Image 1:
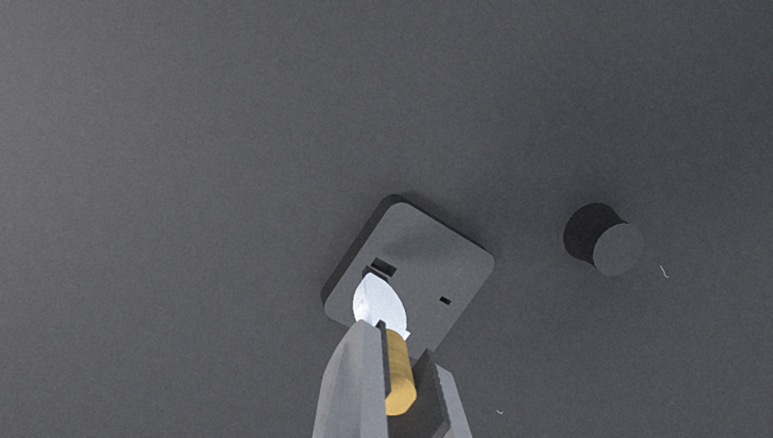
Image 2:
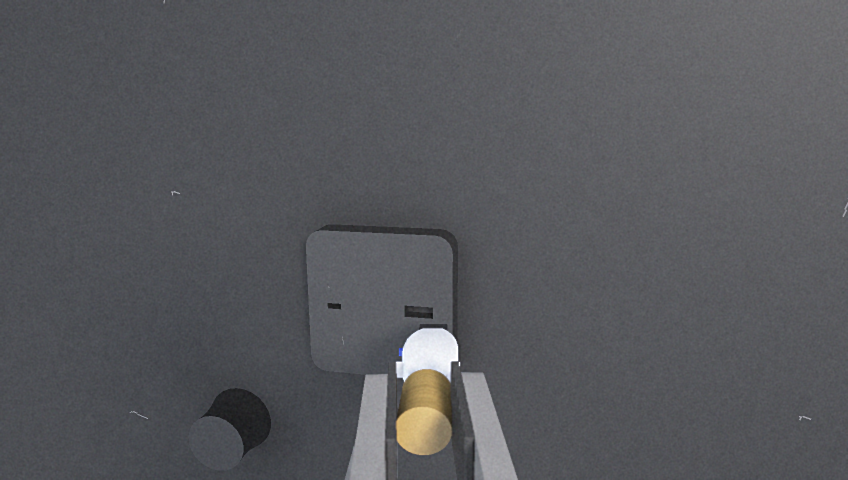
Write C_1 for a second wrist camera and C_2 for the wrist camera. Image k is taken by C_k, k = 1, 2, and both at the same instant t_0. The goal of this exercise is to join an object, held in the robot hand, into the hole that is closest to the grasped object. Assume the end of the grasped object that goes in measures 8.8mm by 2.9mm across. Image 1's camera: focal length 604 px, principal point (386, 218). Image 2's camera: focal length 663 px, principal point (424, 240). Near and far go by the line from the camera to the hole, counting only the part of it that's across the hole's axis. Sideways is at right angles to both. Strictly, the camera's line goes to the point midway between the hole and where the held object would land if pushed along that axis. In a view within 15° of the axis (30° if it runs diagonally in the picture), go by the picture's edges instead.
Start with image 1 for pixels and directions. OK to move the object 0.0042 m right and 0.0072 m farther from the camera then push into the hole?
No. Tilt the object's rear end 8° right and 7° farther from the camera, pivoting on its tip. Then make that move, and push it straight in.
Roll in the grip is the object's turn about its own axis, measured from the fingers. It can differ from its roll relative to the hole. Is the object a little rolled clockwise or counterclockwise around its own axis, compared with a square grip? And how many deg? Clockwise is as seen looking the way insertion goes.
0°
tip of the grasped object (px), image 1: (374, 274)
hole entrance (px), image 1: (383, 267)
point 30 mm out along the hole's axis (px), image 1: (406, 304)
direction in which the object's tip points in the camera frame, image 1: [-0.07, -0.31, 0.95]
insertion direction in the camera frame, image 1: [-0.25, -0.34, 0.91]
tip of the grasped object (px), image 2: (433, 328)
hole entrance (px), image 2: (418, 312)
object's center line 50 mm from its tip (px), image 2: (427, 390)
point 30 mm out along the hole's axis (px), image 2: (395, 345)
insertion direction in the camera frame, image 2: [0.22, -0.23, 0.95]
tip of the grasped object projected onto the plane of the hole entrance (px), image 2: (442, 313)
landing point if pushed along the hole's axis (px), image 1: (365, 258)
